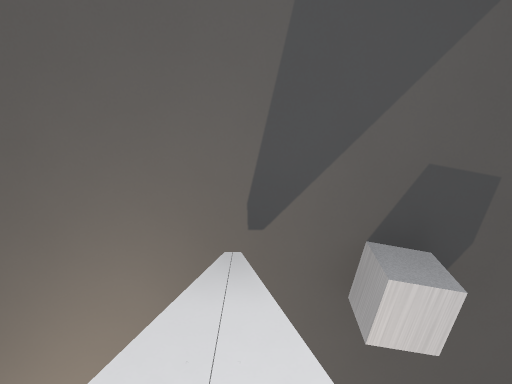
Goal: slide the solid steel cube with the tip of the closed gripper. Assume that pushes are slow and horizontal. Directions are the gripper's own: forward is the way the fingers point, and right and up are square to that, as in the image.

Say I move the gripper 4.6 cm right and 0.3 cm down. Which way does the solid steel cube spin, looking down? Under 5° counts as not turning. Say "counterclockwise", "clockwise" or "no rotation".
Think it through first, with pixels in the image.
The push goes from [233, 263] to [379, 270].
In the image, it goes mostly right.
The center of mass is at [400, 295]. Projected to the push's height, it's at [398, 291].
The push's line passes above the center of mass.
Pushing right, above the center of mass, turns it clockwise.
Answer: clockwise

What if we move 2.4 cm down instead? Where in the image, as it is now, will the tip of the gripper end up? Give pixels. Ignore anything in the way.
[236, 325]
